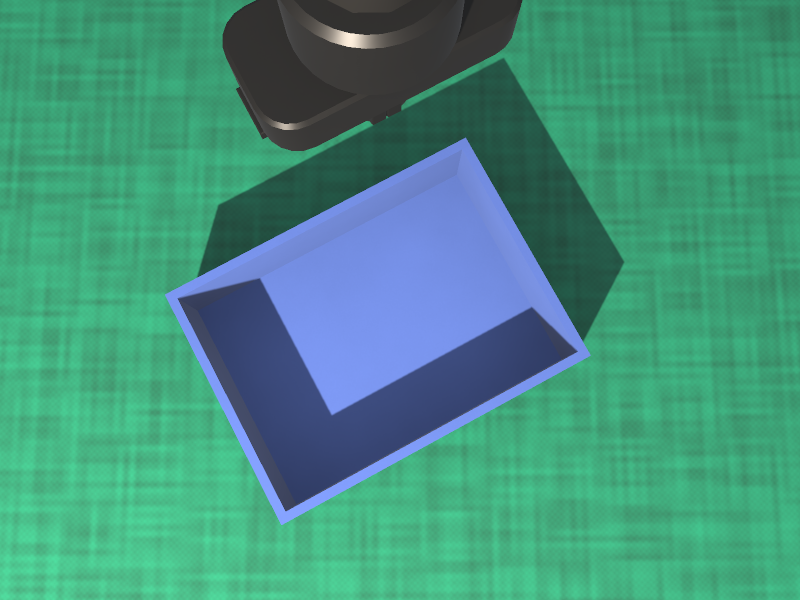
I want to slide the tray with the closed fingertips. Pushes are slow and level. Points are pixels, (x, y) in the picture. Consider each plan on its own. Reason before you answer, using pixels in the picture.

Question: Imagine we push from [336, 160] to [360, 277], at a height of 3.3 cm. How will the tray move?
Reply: Center of mass: [378, 332]
Looking along the push, its line passes 0.3 cm right of the center of mass.
That leaves almost no lever to turn it.
Answer: It slides along with almost no turn.

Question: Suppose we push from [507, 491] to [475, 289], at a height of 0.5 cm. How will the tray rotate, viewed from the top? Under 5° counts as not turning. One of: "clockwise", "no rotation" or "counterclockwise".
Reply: Center of mass: [378, 332]
Looking along the push, its line passes 4.8 cm right of the center of mass.
Pushing on the right turns it counterclockwise.
Answer: counterclockwise

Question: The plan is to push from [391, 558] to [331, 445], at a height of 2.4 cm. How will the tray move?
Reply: Center of mass: [378, 332]
Looking along the push, its line passes 4.1 cm left of the center of mass.
Pushing on the left turns it clockwise.
Answer: It slides, and turns clockwise by about 10° (seen from above).

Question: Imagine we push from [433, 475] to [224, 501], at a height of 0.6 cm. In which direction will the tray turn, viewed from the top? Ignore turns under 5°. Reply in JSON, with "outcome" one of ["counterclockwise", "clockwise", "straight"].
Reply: Center of mass: [378, 332]
Looking along the push, its line passes 6.7 cm left of the center of mass.
Pushing on the left turns it clockwise.
Answer: {"outcome": "clockwise"}

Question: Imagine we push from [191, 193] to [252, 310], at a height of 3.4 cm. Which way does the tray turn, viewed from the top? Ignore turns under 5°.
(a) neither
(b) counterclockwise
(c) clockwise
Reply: Center of mass: [378, 332]
Looking along the push, its line passes 4.4 cm right of the center of mass.
Pushing on the right turns it counterclockwise.
Answer: b

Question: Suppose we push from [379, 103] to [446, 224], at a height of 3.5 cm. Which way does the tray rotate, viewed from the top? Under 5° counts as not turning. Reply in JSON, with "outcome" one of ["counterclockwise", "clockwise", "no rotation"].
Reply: Center of mass: [378, 332]
Looking along the push, its line passes 4.8 cm left of the center of mass.
Pushing on the left turns it clockwise.
Answer: {"outcome": "clockwise"}

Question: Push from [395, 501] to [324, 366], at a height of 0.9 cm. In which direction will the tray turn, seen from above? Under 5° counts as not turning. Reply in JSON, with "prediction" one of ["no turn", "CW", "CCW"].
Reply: Center of mass: [378, 332]
Looking along the push, its line passes 2.9 cm left of the center of mass.
Pushing on the left turns it clockwise.
Answer: {"prediction": "CW"}

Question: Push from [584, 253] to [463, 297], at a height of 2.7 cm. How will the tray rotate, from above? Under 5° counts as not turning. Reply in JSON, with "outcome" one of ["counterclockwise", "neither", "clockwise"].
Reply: Center of mass: [378, 332]
The line of the push goes through the center of mass.
That leaves almost no lever to turn it.
Answer: {"outcome": "neither"}
